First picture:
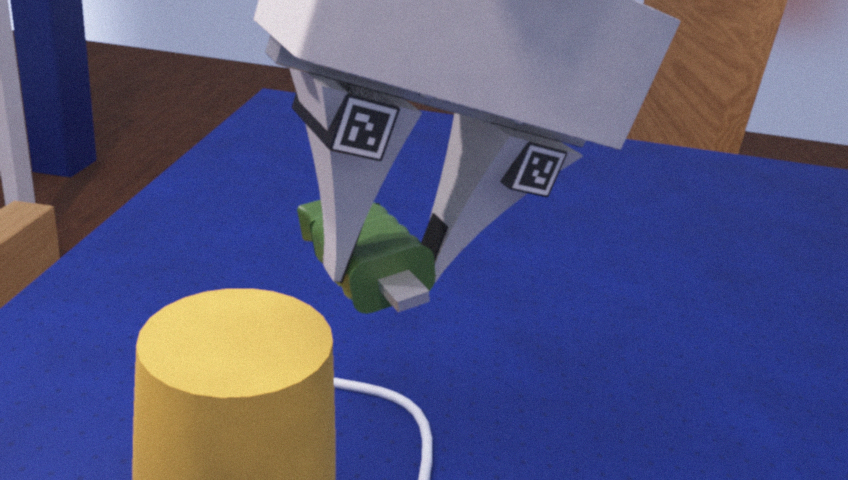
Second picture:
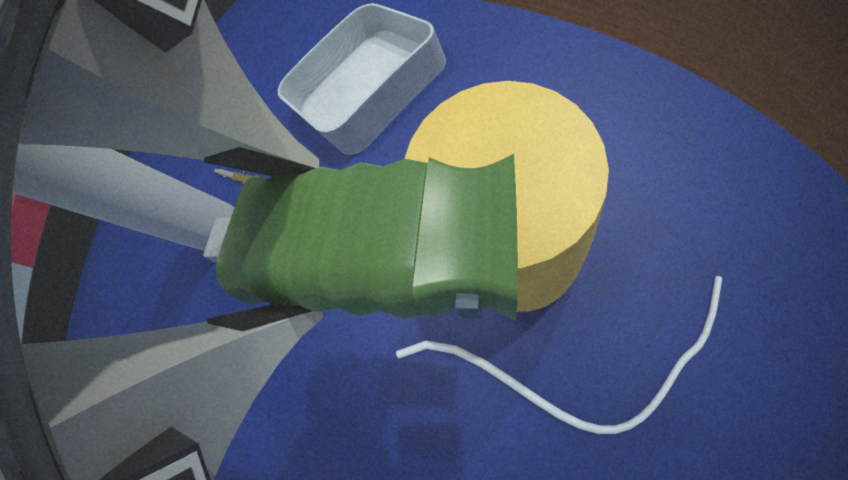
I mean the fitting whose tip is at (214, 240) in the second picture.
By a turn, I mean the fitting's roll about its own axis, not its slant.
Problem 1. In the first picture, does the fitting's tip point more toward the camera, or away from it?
Toward
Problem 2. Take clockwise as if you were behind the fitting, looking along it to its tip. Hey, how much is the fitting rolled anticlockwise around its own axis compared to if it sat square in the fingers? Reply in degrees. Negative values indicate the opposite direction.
-26
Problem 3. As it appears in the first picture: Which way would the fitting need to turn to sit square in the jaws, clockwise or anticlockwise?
Clockwise
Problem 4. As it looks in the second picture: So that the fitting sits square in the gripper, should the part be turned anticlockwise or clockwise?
Anticlockwise
